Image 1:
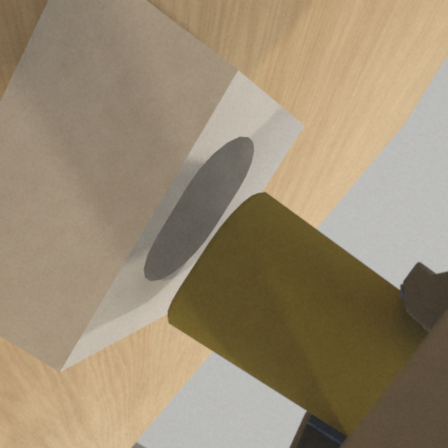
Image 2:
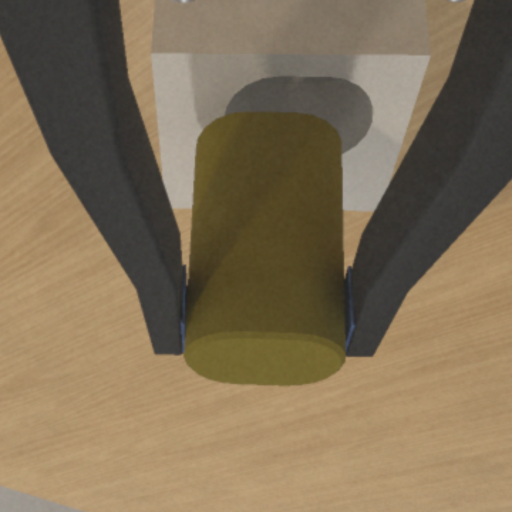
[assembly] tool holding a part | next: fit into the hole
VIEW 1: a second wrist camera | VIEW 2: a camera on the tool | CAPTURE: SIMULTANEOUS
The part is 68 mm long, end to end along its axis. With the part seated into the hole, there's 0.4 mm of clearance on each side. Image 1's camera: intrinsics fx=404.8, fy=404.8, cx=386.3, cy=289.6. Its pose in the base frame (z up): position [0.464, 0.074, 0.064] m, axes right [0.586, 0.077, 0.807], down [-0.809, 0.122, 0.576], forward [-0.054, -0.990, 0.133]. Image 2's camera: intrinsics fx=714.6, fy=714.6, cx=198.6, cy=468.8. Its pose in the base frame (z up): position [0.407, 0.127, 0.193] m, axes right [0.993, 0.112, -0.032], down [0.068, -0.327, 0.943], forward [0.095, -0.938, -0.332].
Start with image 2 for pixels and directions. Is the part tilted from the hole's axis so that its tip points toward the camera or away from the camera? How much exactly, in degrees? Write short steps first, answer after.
If it were straight, the part would be seen about 46° from end-on
It's seen about 48° from end-on
Its tail end leans 48 - 46 = 2° away from the camera, so its tip points toward the camera
Answer: 2 degrees toward

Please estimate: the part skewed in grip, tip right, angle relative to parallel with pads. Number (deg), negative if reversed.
1

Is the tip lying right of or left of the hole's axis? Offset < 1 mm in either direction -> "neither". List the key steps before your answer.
Tip at [268, 148], hole at [297, 121]
Gap along the axis ≈ 7.8 mm
Pushed straight in, it lands at [268, 126]
Its miss has a component of 29.5 px left
Scale that way ≈ 3.51 px/mm
Offset = 29.5 / 3.51 = 8.4 mm
Answer: left

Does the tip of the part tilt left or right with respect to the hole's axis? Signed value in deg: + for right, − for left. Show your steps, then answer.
Tip at [268, 148]
50 mm back along its center line: [265, 303]
If it were straight, that would be at [268, 299]
The difference has a component of 3.3 px left
At about 3.82 px/mm, that's 3.3 / 3.82 = 0.9 mm
Its tail end leans asin(0.9 / 50) = 1° that way, so its tip points right
Answer: 1

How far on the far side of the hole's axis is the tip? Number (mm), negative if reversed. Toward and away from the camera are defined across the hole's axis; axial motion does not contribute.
1.3

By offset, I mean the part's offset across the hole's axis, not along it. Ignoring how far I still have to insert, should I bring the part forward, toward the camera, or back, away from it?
I should bring it forward.

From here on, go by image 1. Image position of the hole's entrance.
[202, 211]

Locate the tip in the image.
[216, 255]

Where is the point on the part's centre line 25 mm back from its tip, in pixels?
[298, 311]

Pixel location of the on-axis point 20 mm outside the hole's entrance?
[271, 259]

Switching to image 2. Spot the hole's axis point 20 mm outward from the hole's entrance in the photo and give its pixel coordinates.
[298, 177]

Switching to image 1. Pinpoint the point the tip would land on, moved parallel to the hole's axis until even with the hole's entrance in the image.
[189, 237]

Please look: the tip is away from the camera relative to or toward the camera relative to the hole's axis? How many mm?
4.6 mm away

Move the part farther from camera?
No

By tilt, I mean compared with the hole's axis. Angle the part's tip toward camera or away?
away
